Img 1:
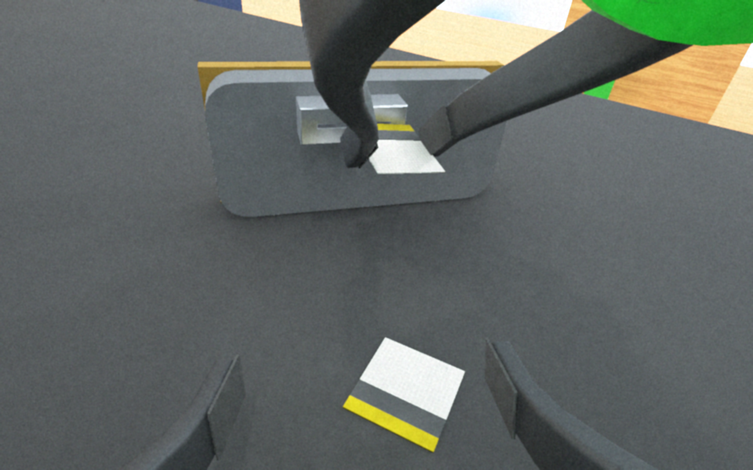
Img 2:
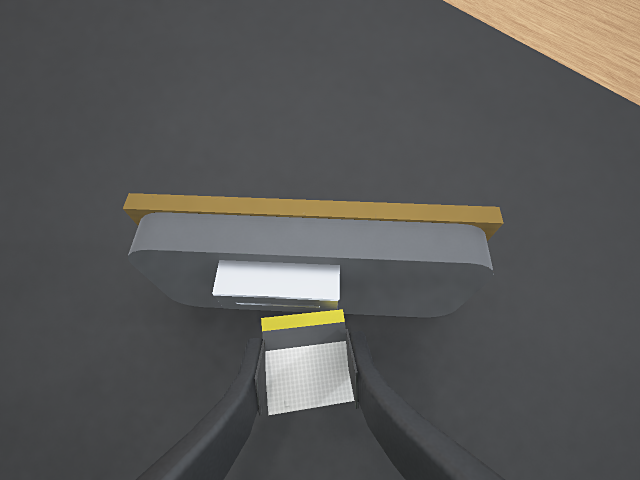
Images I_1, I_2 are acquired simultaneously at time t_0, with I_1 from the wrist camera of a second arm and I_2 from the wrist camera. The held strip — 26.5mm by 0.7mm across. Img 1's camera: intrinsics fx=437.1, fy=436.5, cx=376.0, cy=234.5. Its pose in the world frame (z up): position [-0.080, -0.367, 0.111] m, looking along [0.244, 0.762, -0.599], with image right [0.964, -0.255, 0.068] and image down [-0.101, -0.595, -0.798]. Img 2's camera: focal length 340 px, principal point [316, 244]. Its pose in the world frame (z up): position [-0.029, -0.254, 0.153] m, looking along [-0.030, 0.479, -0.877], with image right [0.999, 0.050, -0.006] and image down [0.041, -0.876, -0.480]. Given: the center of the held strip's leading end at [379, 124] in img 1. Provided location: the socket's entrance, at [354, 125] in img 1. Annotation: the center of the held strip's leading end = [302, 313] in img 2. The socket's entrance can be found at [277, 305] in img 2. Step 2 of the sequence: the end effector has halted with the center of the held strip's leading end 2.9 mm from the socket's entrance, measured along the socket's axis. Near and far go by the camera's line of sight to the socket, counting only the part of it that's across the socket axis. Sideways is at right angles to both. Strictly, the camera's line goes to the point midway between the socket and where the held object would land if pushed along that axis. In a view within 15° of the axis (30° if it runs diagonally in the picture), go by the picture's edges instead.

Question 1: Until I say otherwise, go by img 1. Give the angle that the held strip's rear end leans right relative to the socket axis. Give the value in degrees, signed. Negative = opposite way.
2.1
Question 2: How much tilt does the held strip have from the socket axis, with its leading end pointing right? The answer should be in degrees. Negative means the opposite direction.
-2.1
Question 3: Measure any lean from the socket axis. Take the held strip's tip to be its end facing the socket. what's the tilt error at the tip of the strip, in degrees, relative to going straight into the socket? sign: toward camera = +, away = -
+15.3°
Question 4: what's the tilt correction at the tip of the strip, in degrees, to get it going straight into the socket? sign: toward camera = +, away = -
-15.3°
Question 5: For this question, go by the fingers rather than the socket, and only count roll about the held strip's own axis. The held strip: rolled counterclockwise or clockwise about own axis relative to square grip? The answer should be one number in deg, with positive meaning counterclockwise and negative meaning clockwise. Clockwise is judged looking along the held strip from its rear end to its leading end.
-11.1
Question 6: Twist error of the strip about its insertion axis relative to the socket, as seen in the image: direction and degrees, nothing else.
clockwise 10.7°
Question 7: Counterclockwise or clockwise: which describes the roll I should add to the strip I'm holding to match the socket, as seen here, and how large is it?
Counterclockwise, 10.7°.
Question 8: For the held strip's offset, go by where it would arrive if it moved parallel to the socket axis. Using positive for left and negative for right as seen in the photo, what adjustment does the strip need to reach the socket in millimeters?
+7.9 mm
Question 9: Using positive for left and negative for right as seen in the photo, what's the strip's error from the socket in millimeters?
-7.9 mm
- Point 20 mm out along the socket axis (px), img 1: [367, 149]
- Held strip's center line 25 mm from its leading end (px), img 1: [409, 167]
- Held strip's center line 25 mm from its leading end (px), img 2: [312, 397]
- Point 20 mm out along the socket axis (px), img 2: [270, 369]
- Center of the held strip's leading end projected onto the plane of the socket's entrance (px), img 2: [303, 305]
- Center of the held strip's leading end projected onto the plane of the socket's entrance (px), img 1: [377, 121]
